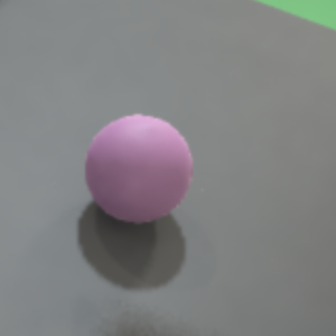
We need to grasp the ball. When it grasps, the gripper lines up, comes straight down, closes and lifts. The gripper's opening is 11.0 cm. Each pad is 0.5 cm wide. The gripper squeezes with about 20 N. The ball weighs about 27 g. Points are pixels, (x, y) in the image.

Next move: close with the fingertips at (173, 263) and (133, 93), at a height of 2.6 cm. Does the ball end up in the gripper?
Yes.
